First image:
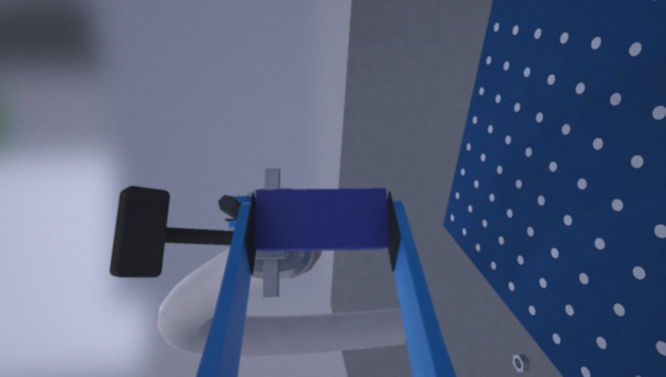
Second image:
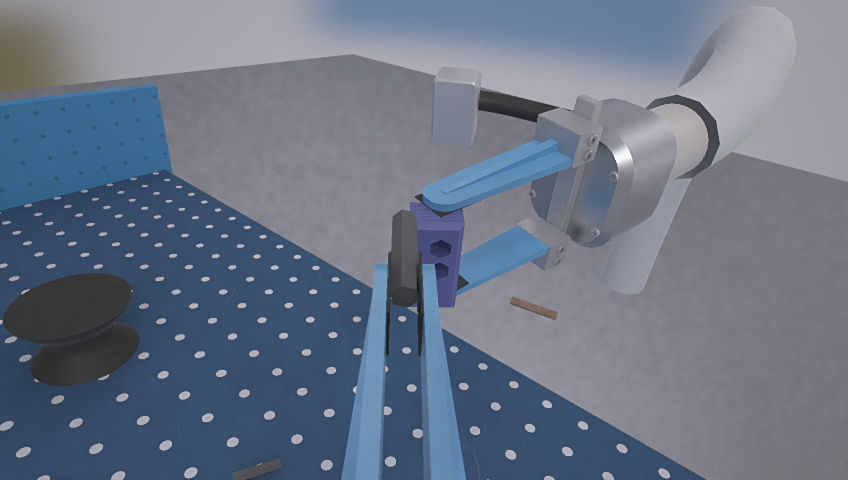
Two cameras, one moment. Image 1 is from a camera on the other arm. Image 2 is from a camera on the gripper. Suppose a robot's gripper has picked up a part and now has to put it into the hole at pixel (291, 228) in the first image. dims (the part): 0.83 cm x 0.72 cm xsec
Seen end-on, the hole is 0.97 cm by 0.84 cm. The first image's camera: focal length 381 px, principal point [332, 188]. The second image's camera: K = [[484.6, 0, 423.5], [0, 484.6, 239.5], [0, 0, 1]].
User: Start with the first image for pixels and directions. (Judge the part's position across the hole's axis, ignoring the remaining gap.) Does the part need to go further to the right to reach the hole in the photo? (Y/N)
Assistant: Y

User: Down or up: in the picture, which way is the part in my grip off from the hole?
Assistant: up

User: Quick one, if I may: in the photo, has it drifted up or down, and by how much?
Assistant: Up, 14.3 mm

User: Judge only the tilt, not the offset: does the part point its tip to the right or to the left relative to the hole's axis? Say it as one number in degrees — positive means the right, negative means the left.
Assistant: 0

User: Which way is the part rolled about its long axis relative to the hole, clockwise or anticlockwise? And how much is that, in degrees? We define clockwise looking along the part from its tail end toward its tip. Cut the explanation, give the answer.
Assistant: 13° anticlockwise
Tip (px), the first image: [226, 203]
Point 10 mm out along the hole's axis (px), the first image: [293, 231]
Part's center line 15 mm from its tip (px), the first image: [233, 208]
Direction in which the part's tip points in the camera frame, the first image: [0.04, -0.22, -0.98]
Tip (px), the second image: [404, 219]
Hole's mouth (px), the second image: [440, 249]
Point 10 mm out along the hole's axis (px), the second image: [442, 265]
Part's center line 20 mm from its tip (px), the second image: [404, 260]
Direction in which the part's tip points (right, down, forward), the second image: [-0.03, -0.62, 0.79]
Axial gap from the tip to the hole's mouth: 23.4 mm
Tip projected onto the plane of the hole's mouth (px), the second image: [404, 181]
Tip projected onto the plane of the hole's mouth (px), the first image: [213, 192]

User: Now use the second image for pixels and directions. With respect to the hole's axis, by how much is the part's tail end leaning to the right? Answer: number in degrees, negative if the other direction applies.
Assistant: 0

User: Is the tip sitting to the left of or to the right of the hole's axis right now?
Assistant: Left
